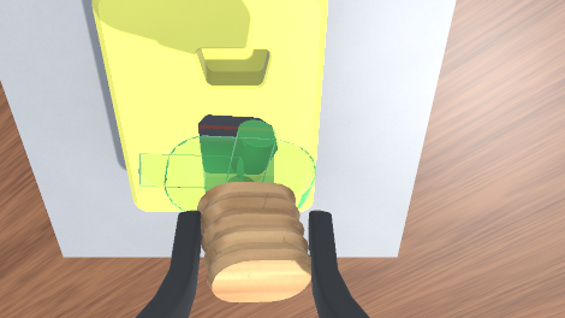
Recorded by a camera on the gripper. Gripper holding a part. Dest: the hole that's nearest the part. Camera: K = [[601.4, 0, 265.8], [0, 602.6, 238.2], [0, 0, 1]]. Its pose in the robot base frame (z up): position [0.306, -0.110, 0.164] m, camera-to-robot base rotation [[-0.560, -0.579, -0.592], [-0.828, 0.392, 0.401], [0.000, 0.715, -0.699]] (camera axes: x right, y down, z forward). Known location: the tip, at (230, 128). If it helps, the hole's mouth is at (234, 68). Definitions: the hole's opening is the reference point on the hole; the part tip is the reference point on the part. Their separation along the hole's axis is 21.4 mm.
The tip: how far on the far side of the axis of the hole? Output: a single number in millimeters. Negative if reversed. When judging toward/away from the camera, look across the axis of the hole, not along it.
4.1
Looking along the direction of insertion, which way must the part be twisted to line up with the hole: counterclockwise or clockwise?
counterclockwise
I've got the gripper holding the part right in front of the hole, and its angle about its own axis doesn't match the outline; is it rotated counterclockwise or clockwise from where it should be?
It's rotated 12° clockwise from where it should be.
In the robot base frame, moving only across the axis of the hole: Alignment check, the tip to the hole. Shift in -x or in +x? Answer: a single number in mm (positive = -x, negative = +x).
-3.3
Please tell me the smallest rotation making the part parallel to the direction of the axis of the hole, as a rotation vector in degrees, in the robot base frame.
[-4, 12, 0]
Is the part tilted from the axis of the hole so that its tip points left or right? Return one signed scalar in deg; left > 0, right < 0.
11
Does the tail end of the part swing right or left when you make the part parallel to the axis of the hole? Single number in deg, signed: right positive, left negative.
-11
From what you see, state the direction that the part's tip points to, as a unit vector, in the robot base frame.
[0.20, 0.07, -0.98]
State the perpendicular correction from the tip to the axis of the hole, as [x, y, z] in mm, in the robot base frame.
[3.3, -2.4, 0.0]
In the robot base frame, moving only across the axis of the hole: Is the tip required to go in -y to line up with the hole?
yes
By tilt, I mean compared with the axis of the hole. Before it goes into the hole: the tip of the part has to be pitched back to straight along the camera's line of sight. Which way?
Away from the lens
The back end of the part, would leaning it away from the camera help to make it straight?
No
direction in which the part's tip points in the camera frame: [-0.17, -0.79, 0.59]
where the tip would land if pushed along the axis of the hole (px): (234, 82)
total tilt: 12 deg
